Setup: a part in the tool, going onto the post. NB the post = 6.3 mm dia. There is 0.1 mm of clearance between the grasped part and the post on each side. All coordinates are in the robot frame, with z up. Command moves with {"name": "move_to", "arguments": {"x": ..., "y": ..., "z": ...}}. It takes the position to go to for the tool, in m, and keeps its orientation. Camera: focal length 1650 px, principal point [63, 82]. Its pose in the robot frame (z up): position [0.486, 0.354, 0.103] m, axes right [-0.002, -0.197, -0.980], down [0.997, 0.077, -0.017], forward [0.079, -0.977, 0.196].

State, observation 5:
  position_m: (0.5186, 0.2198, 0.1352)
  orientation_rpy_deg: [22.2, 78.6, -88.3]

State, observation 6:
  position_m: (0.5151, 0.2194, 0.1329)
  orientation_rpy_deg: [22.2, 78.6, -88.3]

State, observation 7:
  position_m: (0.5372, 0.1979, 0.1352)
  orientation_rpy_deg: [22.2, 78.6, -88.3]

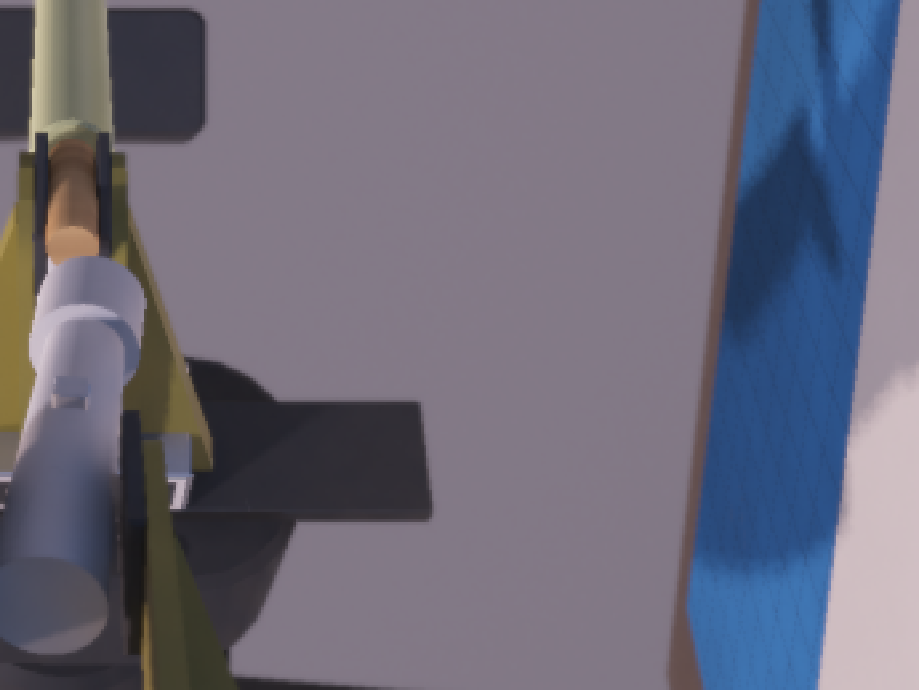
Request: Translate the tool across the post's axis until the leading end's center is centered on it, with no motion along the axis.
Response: {"name": "move_to", "arguments": {"x": 0.5362, "y": 0.1987, "z": 0.1374}}

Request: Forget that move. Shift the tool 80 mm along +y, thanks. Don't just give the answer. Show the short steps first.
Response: Now at (0.5372, 0.1979, 0.1352)
Move by (0.0000, 0.0800, 0.0000)
x: 0.5372 + 0.0000 = 0.5372
y: 0.1979 + 0.0800 = 0.2779
z: 0.1352 + 0.0000 = 0.1352
So: {"name": "move_to", "arguments": {"x": 0.5372, "y": 0.2779, "z": 0.1352}}

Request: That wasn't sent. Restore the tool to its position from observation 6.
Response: {"name": "move_to", "arguments": {"x": 0.5151, "y": 0.2194, "z": 0.1329}}
